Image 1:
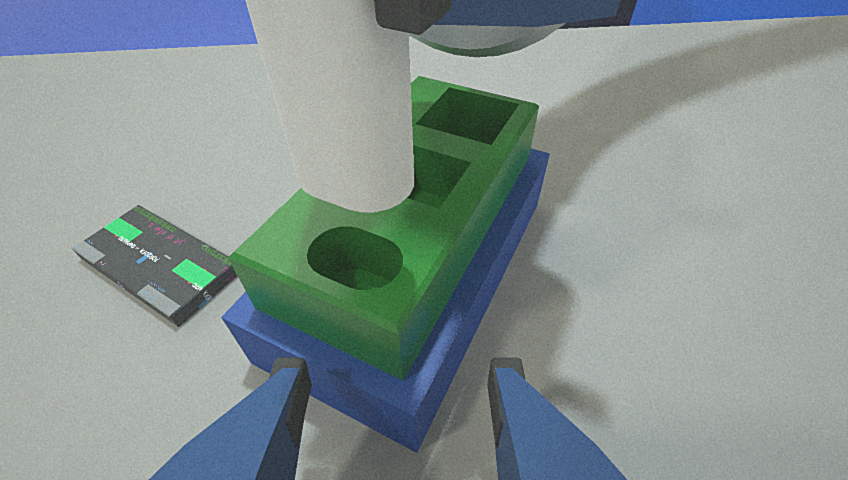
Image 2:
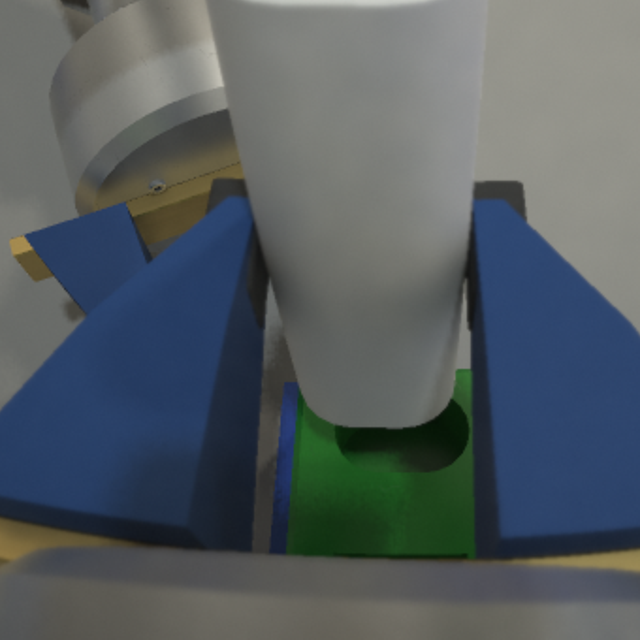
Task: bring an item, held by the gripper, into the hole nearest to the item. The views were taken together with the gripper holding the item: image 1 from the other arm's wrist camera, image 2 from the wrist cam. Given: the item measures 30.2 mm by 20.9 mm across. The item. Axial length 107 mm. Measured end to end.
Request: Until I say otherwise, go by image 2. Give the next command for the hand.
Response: Shift the item 4.5 mm right and 0.6 mm farther from the camera. Then guide it straight in.
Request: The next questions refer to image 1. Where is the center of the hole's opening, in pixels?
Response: (354,256)
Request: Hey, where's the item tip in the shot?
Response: (356,180)
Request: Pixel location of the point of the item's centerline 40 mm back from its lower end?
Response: (328,11)
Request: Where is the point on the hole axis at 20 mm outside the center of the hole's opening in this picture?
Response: (345,208)
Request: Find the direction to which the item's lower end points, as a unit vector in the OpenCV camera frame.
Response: [0.01, 0.67, 0.74]
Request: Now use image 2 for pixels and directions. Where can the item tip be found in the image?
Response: (377,381)
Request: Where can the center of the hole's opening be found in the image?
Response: (401,430)
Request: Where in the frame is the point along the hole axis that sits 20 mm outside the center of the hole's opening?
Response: (400,397)
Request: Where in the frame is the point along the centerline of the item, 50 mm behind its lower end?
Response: (365,246)
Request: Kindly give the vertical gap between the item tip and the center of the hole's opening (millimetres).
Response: 30.5 mm
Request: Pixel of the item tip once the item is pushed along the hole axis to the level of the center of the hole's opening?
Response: (382,433)
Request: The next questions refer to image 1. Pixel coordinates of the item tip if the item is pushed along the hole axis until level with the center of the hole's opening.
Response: (368,259)
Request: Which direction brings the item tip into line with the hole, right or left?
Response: Left
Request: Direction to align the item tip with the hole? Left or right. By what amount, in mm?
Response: Left, 4.0 mm
